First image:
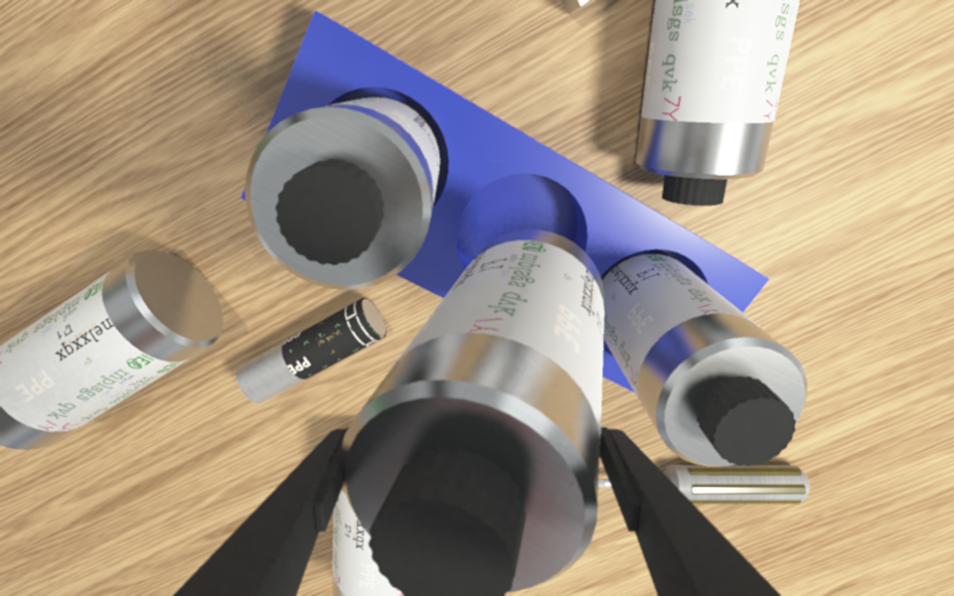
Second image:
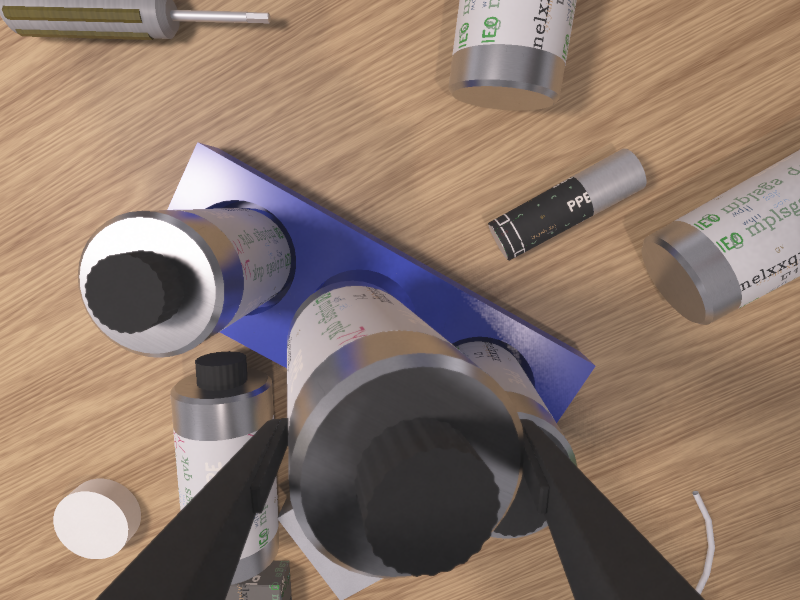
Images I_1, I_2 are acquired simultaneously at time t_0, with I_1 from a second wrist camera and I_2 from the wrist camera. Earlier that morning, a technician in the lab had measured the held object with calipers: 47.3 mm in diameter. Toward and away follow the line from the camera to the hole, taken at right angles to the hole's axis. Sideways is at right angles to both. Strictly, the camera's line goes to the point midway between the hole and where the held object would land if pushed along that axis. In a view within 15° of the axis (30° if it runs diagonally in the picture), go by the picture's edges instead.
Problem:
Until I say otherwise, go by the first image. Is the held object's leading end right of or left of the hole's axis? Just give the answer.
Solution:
Left
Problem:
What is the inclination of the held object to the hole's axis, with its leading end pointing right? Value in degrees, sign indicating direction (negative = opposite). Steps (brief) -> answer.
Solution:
Leading end at [533, 295]
50 mm back along its center line: [507, 368]
If it were straight, that would be at [559, 369]
The difference has a component of 48.7 px left
At about 3.93 px/mm, that's 48.7 / 3.93 = 12.4 mm
Its tail end leans asin(12.4 / 50) = 14° that way, so its leading end points right
Answer: +14
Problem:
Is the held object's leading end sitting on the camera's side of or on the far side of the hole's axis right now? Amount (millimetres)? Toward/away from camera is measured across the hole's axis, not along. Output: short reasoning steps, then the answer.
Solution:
The first image: leading end at [533, 295], hole at [522, 240]
The second image: leading end at [350, 341], hole at [360, 326]
Let g be the gap along the axis, d the offset away from the first image's camera, and s the offset to the right in the first image
s ≈ -3.8 mm
In the first image it looks 18.7 mm out along the axis: 0.3 g + 0.95 d + 0.03 s = 18.7
In the second image it looks 6.8 mm out along the axis: 0.27 g - 0.65 d + 0.71 s = 6.8
Solving: g = 47.1 mm, d = 4.9 mm
Answer: Far side, 4.9 mm
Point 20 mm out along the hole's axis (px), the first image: [528, 254]
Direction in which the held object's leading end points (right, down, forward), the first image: [0.23, -0.38, 0.90]
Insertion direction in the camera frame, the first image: [-0.04, -0.38, 0.92]
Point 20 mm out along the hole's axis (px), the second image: [355, 337]
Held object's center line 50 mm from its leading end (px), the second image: [372, 387]
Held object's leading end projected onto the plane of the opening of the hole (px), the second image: [363, 313]
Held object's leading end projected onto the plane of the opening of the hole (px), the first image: [518, 254]
